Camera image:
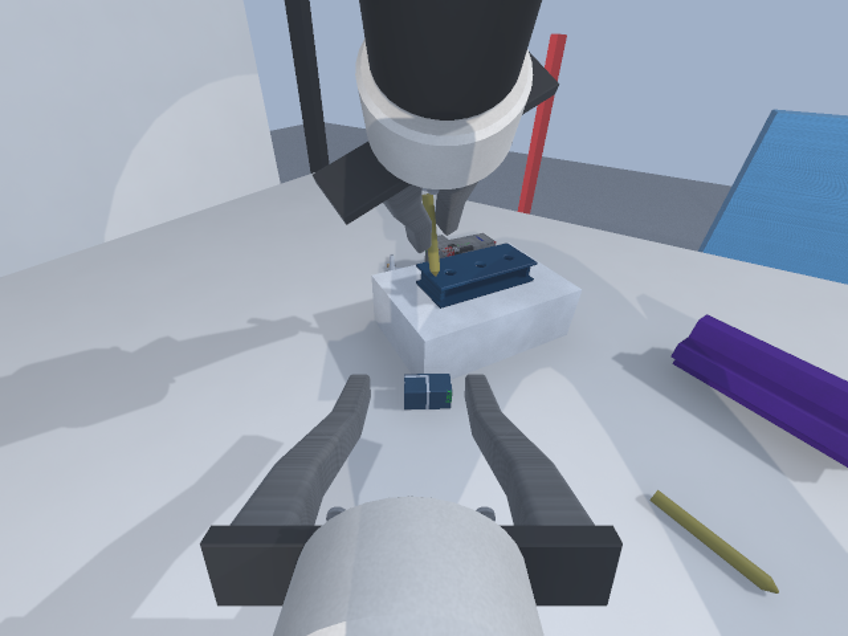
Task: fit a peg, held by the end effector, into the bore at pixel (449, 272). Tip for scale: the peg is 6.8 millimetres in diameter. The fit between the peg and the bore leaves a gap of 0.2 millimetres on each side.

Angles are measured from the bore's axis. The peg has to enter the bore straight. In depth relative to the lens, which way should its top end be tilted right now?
Toward the lens
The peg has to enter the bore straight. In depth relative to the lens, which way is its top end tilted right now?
Away from the lens
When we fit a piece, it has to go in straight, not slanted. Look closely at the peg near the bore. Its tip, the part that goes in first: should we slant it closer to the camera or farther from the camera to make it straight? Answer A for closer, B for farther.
B
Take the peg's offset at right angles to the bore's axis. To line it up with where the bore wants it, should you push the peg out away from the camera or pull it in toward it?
Push out
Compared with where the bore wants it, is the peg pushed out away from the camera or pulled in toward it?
Pulled in
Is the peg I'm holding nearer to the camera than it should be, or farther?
It's nearer than it should be.
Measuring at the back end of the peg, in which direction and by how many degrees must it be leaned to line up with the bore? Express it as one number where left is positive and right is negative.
-8°
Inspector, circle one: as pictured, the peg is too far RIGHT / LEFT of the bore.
Left
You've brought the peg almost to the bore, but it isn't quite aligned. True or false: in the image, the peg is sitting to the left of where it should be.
True
